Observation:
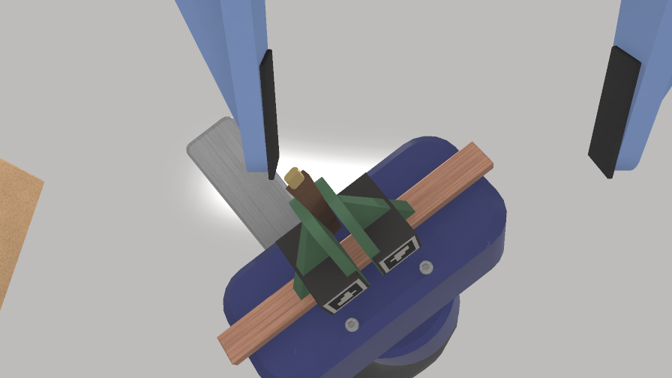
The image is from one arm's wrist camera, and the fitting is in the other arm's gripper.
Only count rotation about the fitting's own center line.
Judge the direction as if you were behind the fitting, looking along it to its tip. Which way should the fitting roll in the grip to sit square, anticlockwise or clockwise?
Anticlockwise
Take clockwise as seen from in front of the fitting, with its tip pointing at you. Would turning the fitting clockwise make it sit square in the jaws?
Yes
